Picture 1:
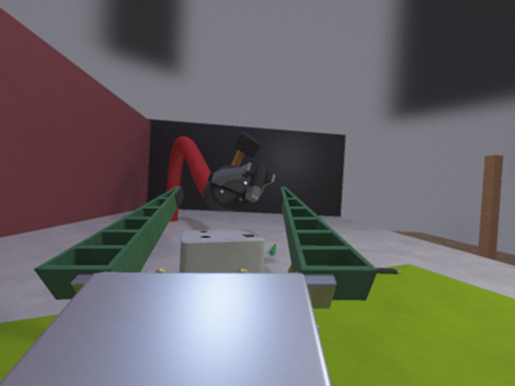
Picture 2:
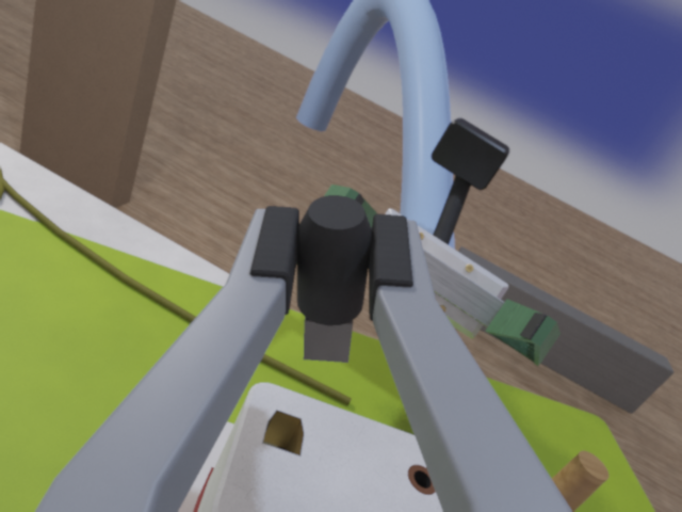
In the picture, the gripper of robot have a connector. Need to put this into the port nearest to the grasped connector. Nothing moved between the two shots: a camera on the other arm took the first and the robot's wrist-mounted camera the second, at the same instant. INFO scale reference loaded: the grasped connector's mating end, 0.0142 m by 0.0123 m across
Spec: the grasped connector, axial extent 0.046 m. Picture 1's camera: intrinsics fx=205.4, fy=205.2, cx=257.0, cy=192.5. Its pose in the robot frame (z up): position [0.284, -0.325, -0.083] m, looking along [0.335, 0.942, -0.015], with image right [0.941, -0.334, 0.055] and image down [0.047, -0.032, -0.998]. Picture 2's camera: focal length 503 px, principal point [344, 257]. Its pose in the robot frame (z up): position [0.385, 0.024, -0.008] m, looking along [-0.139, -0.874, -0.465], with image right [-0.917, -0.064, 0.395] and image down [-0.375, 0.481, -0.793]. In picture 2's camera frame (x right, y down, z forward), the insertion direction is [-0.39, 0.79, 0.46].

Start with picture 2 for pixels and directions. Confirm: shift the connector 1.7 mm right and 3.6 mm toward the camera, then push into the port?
No. That move goes the wrong way. Tilt the connector's tail end 15° right and 17° away from the camera, pivoting on its tip. Twist it 5° clockwise, as seen from its tail end. Shift the connector 1.7 mm right and 3.6 mm away from the camera. Then guide it straight in.
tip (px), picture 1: [251, 199]
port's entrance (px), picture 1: [248, 235]
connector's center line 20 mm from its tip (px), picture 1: [256, 184]
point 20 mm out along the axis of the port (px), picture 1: [249, 219]
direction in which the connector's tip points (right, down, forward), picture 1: [-0.27, 0.92, -0.30]
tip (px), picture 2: [327, 341]
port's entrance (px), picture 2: [285, 431]
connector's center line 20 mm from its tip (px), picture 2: [330, 292]
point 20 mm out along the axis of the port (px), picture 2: [307, 390]
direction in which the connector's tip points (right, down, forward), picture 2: [-0.07, 0.74, 0.67]
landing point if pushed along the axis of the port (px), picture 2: [276, 436]
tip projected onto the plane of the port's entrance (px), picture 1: [250, 235]
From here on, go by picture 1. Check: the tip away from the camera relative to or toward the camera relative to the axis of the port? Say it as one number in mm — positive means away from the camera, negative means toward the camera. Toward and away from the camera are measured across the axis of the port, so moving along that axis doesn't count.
3.7
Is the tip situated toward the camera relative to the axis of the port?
no
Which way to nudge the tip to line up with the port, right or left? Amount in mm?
1.3 mm left
